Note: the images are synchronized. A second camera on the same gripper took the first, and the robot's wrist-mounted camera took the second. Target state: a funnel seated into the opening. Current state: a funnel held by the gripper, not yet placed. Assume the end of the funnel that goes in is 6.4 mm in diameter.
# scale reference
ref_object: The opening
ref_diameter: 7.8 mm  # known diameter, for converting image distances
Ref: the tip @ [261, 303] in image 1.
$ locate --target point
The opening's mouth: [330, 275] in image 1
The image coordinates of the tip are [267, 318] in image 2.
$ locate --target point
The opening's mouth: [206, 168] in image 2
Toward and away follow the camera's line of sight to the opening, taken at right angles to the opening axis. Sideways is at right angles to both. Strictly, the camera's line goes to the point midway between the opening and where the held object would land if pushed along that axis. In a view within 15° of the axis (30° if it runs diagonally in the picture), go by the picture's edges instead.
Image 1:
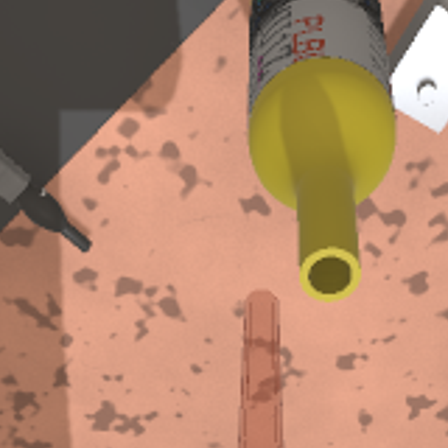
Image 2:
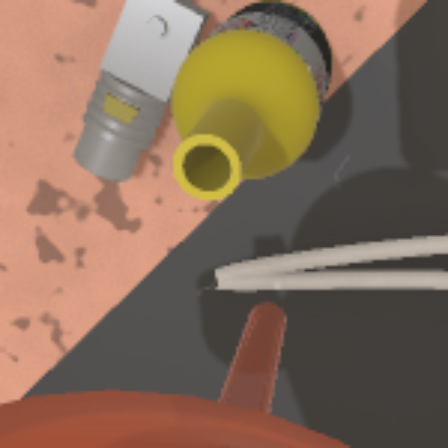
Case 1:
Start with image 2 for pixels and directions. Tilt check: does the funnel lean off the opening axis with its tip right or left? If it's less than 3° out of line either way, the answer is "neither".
neither
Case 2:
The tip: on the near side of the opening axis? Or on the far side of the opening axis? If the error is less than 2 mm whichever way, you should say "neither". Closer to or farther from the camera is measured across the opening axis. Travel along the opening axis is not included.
Far side
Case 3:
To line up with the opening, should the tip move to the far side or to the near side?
Near side
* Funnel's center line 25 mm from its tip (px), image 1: [261, 416]
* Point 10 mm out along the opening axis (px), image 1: [332, 310]
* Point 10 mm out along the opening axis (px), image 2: [195, 186]
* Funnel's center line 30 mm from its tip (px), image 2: [237, 432]
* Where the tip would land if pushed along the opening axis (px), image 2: [286, 249]
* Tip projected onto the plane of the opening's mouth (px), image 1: [261, 202]
